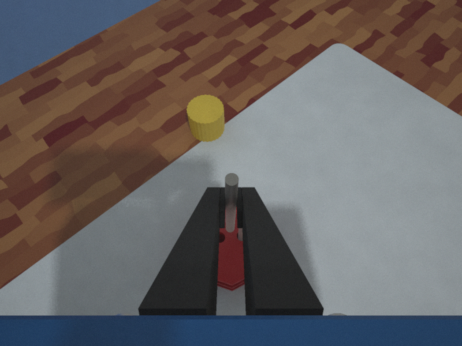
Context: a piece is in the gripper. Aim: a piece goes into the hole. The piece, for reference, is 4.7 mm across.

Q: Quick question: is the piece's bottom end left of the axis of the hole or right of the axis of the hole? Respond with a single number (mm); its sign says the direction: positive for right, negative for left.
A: 6
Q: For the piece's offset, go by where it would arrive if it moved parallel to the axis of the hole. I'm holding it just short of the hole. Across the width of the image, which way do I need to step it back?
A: To the left.
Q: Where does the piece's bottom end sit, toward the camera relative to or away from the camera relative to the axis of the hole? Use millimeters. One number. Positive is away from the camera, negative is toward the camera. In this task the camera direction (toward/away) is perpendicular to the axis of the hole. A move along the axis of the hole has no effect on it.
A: -1
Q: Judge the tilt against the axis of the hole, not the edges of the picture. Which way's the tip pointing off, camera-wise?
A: Away from the camera.
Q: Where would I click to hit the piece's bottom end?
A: (230, 228)
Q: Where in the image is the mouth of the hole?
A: (219, 237)
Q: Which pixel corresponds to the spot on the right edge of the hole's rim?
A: (225, 236)
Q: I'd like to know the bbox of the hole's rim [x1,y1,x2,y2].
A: [214, 232, 225, 242]
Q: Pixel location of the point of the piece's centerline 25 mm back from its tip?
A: (230, 214)
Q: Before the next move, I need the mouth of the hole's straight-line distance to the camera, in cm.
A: 18.3 cm
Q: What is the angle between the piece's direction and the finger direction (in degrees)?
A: 50
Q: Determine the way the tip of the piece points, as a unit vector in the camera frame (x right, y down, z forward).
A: [-0.01, 0.42, 0.91]
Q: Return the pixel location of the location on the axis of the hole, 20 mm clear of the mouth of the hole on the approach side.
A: (218, 227)
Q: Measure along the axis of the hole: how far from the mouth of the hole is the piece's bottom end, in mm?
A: 19 mm
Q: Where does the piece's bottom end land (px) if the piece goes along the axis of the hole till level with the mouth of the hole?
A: (230, 238)
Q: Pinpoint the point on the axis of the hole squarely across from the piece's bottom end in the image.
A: (218, 227)
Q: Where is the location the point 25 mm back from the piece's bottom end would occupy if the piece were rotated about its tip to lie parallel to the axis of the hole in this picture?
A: (229, 211)
